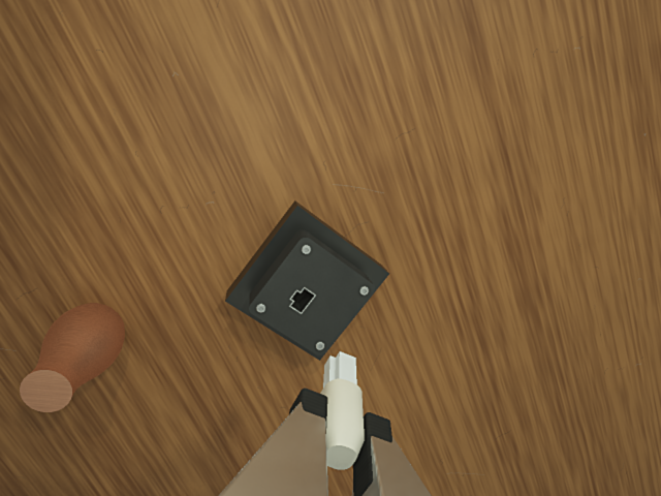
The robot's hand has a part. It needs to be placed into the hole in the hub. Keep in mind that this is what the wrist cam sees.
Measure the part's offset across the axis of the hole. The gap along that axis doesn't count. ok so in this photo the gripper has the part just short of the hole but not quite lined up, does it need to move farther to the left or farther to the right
farther to the left
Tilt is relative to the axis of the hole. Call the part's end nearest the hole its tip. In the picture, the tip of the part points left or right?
right
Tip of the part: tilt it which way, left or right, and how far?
12.9° to the left
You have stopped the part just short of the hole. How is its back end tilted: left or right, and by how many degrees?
Left, 12.9°
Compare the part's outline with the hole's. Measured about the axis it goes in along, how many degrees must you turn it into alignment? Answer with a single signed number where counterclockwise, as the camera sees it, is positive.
-13.5 degrees
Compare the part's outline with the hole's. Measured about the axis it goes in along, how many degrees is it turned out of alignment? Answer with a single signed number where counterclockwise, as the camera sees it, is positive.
+13.5 degrees
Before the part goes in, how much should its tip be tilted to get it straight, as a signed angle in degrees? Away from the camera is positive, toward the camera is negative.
+7.2°
